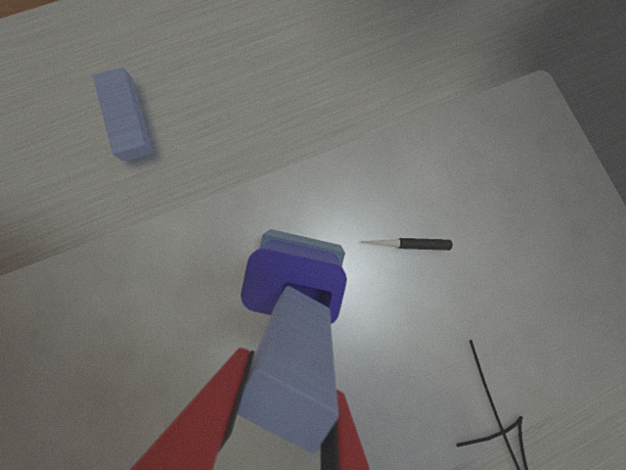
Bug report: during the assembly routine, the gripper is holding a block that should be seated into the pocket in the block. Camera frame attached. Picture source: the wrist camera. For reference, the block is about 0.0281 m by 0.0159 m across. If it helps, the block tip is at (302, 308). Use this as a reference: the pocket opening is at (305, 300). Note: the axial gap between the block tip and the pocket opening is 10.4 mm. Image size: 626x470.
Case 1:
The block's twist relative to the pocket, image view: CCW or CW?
CW
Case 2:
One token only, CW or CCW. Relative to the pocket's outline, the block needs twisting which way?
CCW
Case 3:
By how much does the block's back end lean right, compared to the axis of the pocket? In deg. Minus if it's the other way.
-1.2
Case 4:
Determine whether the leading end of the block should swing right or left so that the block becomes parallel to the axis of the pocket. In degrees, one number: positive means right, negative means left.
-1.2
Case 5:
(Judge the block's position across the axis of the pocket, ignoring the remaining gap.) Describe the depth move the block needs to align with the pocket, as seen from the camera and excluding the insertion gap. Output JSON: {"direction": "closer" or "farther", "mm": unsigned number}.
{"direction": "closer", "mm": 1}
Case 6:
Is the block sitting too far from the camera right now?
Yes
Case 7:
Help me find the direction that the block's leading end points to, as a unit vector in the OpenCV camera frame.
[0.03, -0.14, 0.99]
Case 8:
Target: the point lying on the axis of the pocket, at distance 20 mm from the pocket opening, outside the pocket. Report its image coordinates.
(304, 312)
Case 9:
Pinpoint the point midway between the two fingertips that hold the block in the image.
(289, 376)
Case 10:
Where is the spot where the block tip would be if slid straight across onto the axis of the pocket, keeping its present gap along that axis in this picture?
(305, 306)
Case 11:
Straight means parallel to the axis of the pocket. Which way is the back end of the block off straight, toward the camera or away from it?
Away from the camera, by 2.8°.
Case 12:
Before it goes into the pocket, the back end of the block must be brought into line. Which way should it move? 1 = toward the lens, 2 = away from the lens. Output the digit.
1
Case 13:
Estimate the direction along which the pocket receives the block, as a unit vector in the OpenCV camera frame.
[0.00, -0.09, 1.00]
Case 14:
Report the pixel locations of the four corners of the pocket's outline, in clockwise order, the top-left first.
(284, 281), (332, 292), (326, 319), (278, 308)
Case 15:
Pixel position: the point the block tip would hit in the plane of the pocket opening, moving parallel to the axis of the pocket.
(302, 302)
